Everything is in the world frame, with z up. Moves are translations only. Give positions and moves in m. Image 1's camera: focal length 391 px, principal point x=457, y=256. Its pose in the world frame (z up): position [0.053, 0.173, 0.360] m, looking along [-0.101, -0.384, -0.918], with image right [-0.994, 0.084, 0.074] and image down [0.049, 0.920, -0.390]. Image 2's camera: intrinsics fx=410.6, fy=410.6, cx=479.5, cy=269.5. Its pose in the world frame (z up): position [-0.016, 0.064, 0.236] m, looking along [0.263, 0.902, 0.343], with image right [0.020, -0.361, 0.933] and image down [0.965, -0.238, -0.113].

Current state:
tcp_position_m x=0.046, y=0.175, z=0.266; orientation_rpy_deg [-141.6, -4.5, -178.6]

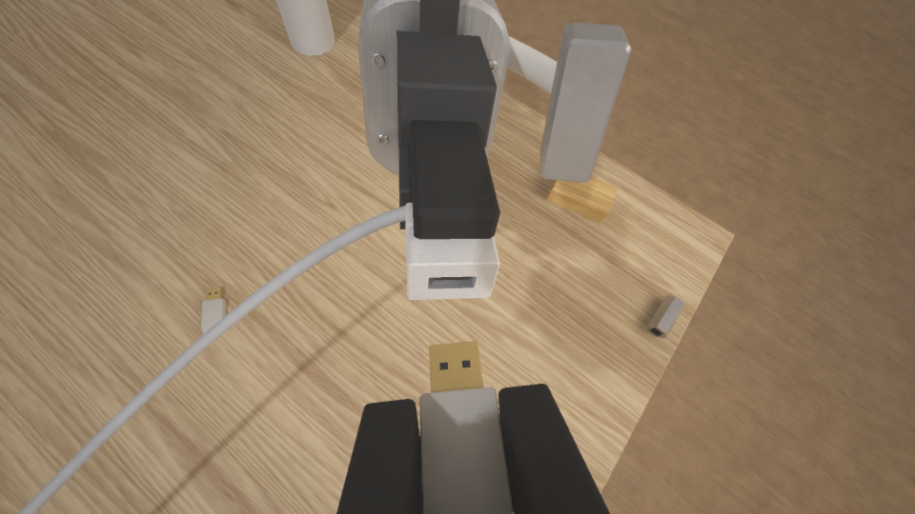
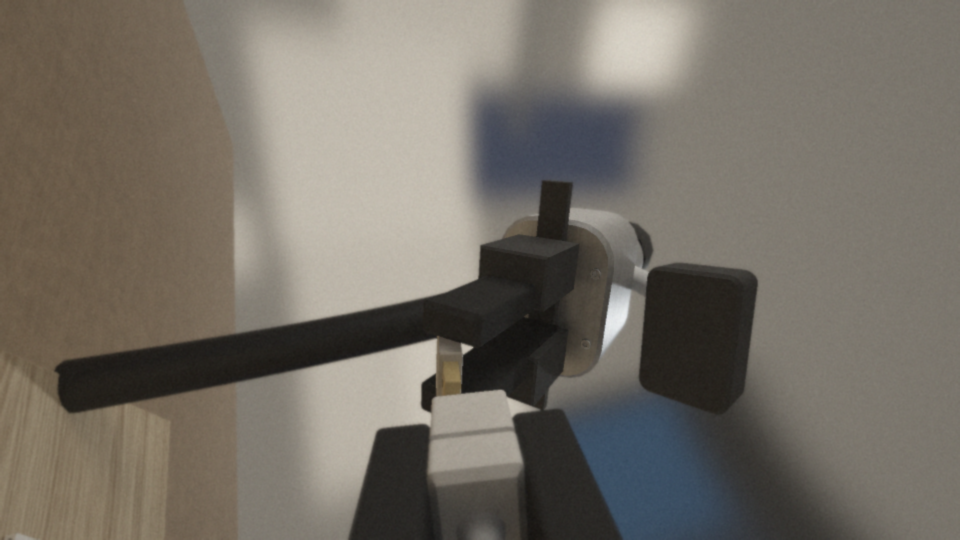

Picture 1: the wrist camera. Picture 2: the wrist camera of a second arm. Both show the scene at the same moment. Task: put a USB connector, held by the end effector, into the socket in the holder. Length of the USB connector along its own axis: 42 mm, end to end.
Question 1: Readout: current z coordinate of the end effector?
0.266 m
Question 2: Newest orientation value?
[-141.6, -4.5, -178.6]
